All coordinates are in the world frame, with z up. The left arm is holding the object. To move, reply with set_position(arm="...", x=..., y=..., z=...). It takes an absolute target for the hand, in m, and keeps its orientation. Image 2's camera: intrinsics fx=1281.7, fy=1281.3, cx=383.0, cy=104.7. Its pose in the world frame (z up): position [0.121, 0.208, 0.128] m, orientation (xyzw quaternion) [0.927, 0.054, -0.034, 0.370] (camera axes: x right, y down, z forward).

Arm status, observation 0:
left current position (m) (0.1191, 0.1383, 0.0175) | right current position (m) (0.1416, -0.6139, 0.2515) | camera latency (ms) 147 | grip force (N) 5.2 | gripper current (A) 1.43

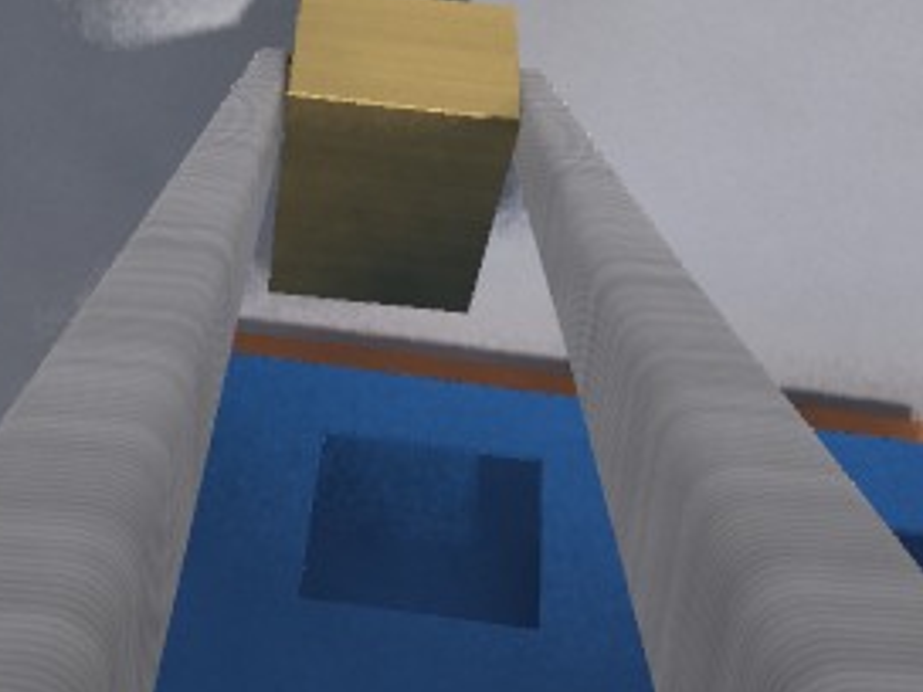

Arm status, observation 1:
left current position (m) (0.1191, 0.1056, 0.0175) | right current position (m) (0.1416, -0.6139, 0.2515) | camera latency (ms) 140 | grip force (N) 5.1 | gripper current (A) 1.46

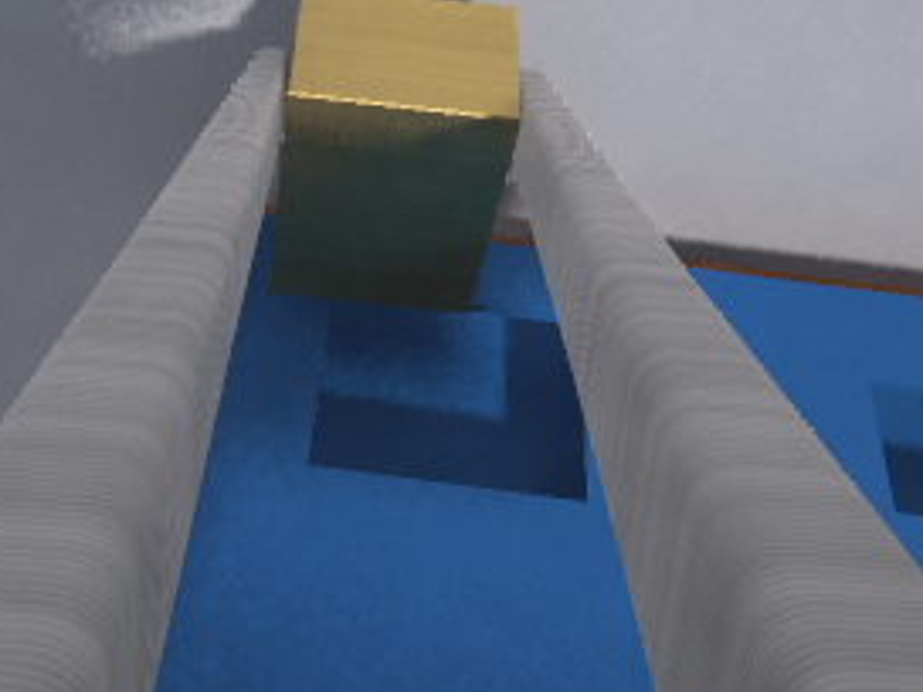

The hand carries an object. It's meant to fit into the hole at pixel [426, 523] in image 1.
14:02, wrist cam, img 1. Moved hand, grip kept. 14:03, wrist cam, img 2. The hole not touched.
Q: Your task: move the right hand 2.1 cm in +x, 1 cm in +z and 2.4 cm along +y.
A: set_position(arm="right", x=0.1626, y=-0.5899, z=0.2615)
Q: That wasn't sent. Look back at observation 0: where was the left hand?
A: (0.1191, 0.1383, 0.0175)
